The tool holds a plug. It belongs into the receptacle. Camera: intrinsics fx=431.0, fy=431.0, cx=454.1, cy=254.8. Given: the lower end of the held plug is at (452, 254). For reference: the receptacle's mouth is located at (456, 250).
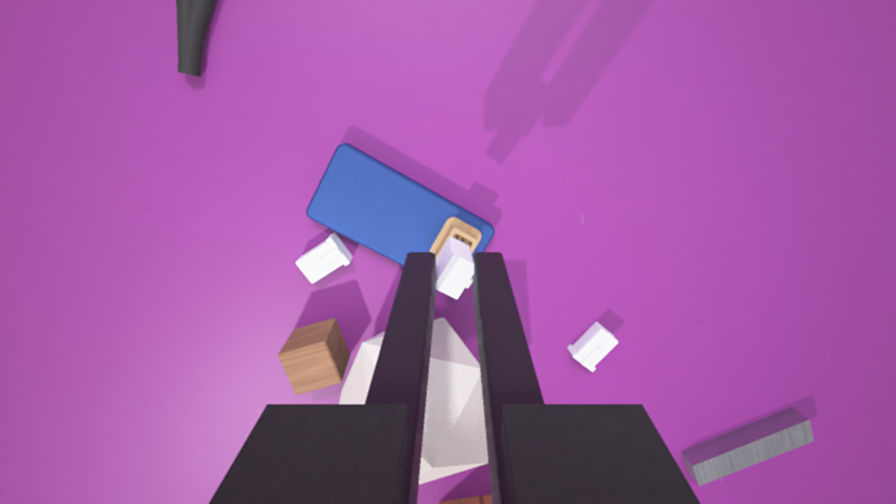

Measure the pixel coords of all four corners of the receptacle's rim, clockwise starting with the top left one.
(455, 232), (473, 242), (458, 267), (440, 257)

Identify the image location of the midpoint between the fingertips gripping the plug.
(454, 270)

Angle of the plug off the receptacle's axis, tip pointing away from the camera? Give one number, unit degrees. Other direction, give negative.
-4.5

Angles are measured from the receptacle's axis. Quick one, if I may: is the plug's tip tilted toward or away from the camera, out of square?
Toward

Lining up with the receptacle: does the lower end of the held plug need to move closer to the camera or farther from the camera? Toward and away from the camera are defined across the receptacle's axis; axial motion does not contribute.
farther

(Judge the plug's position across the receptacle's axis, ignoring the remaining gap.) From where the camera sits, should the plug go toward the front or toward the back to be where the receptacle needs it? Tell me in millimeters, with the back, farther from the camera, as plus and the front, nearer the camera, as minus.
+4.7 mm

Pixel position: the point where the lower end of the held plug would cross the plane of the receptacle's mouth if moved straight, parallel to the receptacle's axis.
(449, 239)

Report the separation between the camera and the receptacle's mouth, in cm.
15.9 cm

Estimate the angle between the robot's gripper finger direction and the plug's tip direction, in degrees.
3.7 degrees

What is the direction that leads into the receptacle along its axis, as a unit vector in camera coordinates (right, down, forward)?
[-0.06, -0.30, 0.95]

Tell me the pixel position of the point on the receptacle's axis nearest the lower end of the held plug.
(460, 266)

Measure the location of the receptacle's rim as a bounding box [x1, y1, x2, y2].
[440, 232, 473, 267]

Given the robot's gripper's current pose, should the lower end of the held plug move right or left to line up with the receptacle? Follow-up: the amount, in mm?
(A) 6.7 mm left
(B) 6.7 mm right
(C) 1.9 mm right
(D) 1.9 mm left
C

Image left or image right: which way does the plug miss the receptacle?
Image left

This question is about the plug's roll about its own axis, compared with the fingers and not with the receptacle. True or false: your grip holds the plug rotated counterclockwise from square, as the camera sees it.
False

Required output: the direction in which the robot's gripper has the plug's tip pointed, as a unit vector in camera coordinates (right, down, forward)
[-0.06, -0.38, 0.92]

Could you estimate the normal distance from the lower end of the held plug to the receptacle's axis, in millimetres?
5.1 mm
